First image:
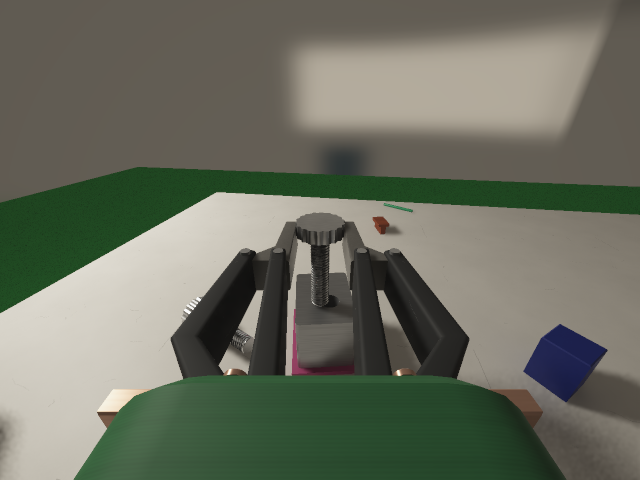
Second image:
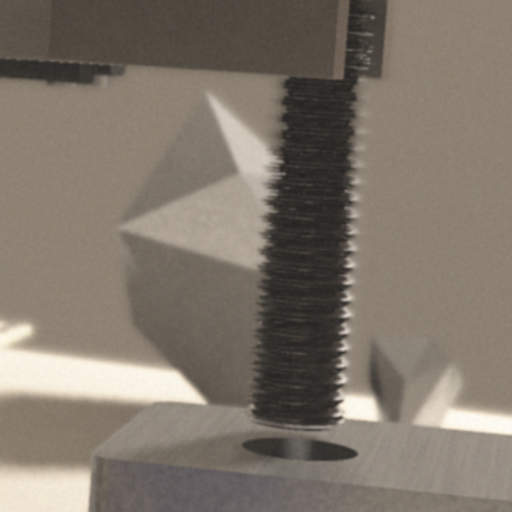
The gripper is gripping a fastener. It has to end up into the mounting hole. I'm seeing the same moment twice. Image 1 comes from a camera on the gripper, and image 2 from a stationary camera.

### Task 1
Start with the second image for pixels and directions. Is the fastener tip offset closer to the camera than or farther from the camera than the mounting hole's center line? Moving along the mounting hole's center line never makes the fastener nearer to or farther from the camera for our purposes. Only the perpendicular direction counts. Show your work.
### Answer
The second image: tip at [294, 421], mounting hole at [299, 449]
The first image: tip at [320, 300], mounting hole at [329, 301]
Let g be the gap along the axis, d the offset away from the second image's camera, and s the offset to the right in the second image
s ≈ -0.8 mm
In the second image it looks 3.1 mm out along the axis: 0.98 g + 0.19 d = 3.1
In the first image it looks -6.5 mm across the axis (right is positive): -0.98 d - 0.22 s = -6.5
Solving: g = 1.8 mm, d = 6.8 mm
So: farther
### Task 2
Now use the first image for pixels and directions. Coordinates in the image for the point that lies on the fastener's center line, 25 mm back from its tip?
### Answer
[320, 270]
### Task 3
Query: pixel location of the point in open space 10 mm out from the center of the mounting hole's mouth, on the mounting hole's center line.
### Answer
[329, 289]
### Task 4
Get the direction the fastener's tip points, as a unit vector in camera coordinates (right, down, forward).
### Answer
[0.00, 0.89, 0.46]
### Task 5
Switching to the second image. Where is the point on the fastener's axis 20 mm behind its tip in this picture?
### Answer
[307, 251]
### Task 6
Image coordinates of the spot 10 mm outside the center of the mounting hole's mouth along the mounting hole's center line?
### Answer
[306, 362]
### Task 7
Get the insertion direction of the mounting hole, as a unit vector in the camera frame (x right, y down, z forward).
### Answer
[-0.06, 0.99, 0.13]
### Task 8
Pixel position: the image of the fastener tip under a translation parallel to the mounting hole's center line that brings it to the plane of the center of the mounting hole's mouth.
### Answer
[293, 437]
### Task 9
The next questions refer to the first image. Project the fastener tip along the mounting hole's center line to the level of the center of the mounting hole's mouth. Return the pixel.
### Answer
[320, 303]
